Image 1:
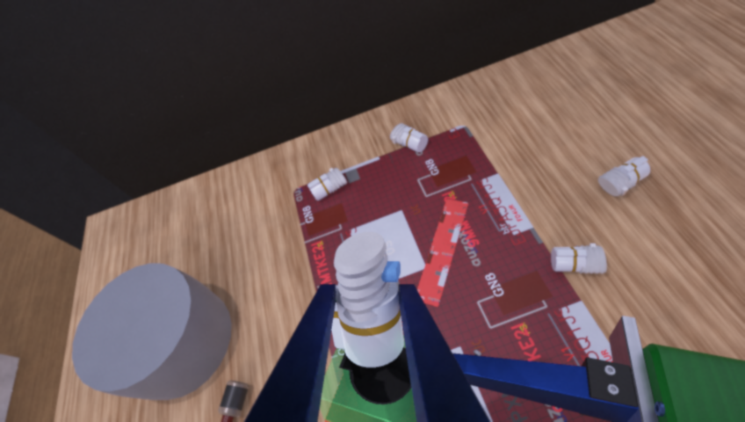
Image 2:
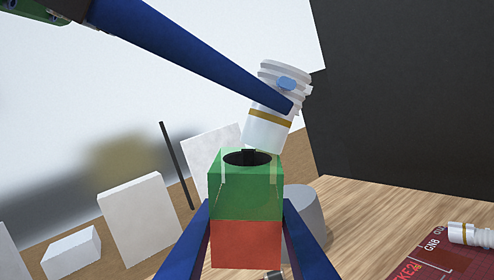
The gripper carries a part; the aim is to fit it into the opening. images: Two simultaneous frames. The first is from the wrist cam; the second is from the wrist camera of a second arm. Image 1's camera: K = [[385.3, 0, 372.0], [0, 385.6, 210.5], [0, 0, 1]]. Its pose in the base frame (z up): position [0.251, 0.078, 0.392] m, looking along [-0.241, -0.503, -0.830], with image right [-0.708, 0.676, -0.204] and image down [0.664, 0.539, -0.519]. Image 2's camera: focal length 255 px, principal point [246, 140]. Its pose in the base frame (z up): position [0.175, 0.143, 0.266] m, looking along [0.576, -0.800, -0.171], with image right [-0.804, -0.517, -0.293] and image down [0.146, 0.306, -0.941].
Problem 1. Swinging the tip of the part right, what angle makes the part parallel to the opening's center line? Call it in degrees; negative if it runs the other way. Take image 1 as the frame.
-2
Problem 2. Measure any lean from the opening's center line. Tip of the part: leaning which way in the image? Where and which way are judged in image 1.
Right
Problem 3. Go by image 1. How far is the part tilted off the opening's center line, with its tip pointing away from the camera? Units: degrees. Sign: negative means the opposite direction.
-21
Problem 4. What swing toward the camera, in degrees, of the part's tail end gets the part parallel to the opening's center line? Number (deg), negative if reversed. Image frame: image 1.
21
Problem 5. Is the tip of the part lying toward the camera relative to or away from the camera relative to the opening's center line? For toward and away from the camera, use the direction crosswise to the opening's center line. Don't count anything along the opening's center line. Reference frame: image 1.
away
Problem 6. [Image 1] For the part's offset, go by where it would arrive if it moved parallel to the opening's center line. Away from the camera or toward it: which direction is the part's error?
Away from the camera.
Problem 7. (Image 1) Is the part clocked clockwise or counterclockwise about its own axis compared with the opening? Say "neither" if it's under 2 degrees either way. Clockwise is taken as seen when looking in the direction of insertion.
counterclockwise
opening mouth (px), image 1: [382, 370]
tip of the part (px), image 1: [374, 346]
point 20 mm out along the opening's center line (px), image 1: [380, 344]
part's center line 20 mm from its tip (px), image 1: [368, 303]
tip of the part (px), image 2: [259, 147]
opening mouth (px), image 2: [247, 157]
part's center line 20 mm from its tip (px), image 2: [272, 111]
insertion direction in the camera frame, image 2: [0.00, 0.97, 0.25]
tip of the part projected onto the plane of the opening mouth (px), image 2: [259, 155]
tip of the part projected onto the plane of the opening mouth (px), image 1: [375, 351]
